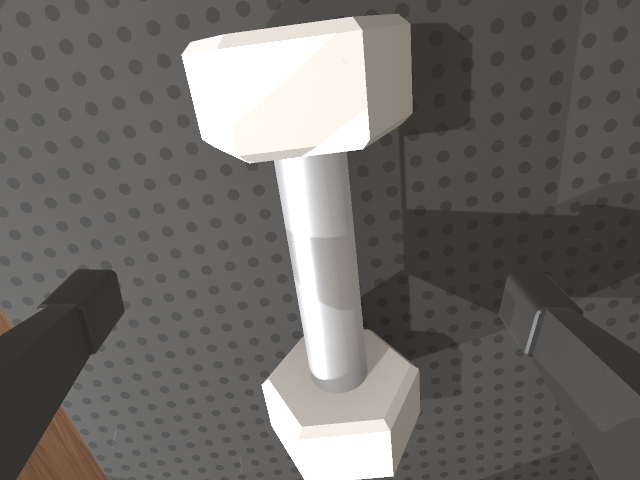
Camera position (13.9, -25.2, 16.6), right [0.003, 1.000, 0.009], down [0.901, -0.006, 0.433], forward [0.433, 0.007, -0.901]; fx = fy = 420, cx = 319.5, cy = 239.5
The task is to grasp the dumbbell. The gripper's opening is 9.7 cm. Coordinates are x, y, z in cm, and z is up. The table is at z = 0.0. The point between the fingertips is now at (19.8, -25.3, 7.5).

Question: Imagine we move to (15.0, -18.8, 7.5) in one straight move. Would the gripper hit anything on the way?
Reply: No
